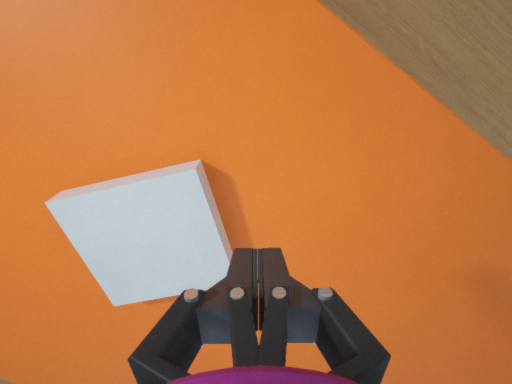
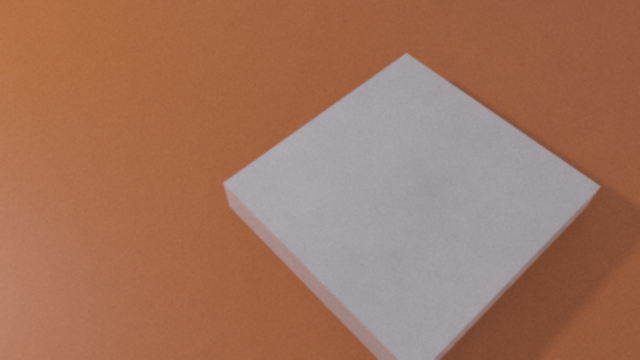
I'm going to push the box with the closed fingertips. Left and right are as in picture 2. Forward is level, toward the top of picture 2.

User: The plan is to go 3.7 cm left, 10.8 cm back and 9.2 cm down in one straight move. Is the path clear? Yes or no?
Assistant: Yes
